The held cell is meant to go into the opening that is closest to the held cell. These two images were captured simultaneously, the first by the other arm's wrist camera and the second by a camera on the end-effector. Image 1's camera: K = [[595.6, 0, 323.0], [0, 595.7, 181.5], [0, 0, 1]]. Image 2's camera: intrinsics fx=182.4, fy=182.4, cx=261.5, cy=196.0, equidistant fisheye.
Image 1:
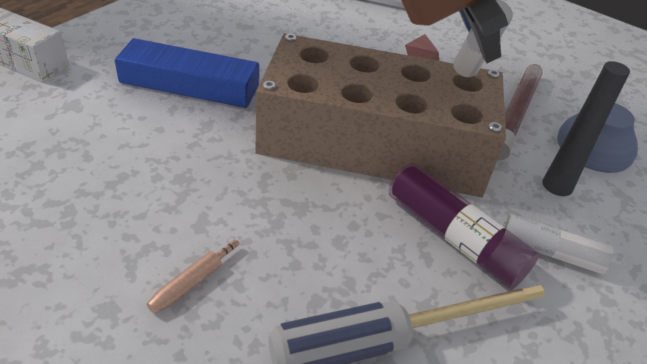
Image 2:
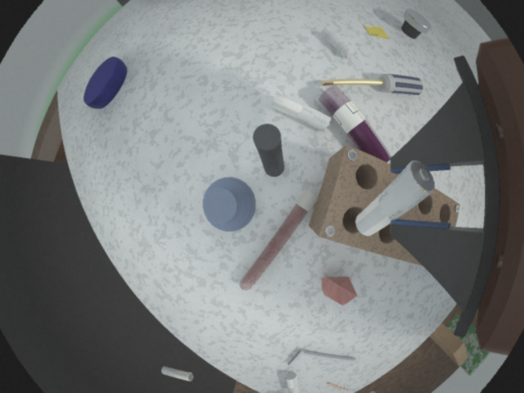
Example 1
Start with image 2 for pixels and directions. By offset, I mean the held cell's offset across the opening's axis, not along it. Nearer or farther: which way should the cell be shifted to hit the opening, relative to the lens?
Nearer

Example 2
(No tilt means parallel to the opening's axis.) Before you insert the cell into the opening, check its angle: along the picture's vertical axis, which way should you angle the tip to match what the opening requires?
Up

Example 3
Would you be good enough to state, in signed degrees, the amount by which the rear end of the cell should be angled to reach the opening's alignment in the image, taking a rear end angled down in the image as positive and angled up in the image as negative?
+28.3°
